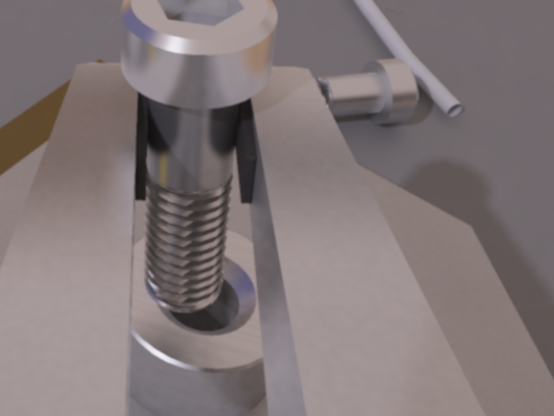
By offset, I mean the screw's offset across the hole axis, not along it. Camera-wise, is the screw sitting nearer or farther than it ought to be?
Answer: nearer

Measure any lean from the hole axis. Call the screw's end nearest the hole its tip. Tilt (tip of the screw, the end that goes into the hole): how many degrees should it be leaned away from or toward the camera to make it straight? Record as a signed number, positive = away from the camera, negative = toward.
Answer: 2°

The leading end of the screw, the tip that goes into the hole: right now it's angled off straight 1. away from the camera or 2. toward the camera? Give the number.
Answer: 2

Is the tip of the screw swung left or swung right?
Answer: It's swung right.

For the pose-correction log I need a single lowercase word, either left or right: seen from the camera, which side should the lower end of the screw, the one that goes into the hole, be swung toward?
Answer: left

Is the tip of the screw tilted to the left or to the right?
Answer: The tip is tilted to the right.

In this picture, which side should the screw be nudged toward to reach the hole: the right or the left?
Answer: It should be nudged toward the right.

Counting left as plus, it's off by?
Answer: 2.9 mm
